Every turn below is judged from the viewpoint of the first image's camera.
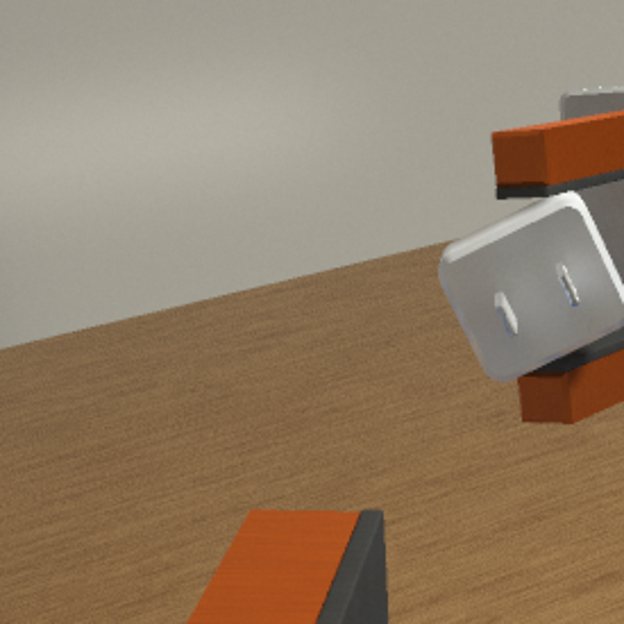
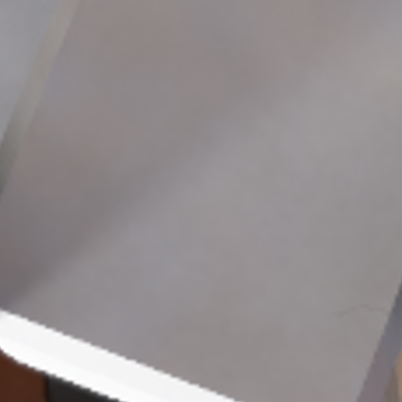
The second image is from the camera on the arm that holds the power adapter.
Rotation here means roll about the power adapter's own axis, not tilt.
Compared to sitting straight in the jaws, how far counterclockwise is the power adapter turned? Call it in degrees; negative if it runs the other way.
20.0
